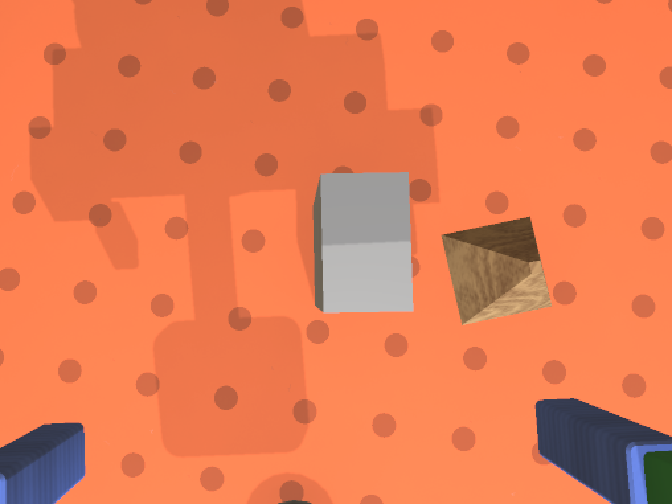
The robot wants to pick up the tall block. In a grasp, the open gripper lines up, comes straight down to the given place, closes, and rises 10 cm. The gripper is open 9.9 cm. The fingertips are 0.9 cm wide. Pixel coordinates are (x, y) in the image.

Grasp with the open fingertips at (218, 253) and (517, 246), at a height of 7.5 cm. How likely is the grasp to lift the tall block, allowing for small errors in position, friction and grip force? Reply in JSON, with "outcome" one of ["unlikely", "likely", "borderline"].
{"outcome": "borderline"}
